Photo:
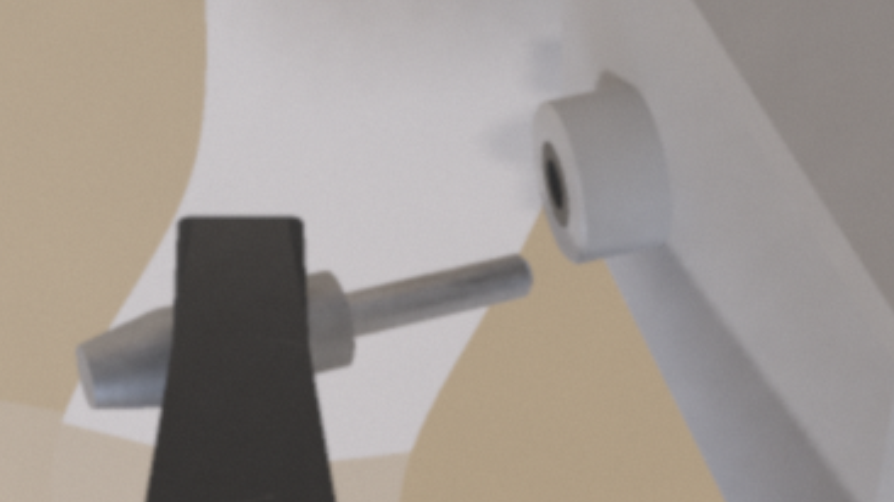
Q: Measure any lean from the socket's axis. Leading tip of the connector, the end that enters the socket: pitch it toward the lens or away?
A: Toward the lens
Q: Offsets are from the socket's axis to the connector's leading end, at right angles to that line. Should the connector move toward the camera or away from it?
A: toward
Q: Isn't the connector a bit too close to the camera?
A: No
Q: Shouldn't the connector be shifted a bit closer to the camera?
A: Yes
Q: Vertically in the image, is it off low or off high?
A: Low
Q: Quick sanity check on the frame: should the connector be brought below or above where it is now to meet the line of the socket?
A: Above
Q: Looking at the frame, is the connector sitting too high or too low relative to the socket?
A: Too low
